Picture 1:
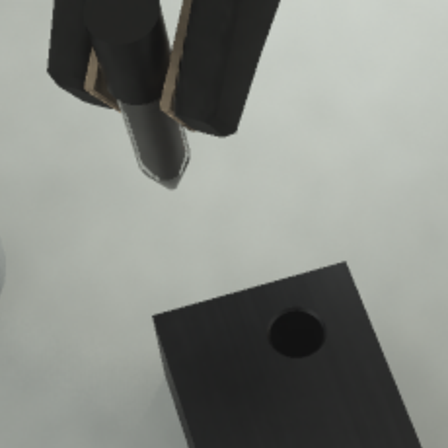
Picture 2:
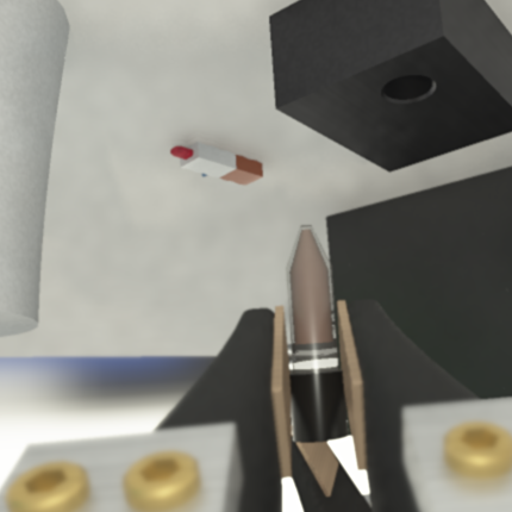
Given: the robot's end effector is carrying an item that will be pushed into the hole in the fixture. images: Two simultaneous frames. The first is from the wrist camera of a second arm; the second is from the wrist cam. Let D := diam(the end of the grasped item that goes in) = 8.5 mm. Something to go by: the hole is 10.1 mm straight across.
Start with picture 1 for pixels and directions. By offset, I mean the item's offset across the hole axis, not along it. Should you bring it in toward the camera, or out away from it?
In toward the camera
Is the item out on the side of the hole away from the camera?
Yes
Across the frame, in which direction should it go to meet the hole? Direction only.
right
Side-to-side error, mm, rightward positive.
-19.6 mm
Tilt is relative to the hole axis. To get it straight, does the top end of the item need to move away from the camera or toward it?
Away
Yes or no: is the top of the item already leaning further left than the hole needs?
yes
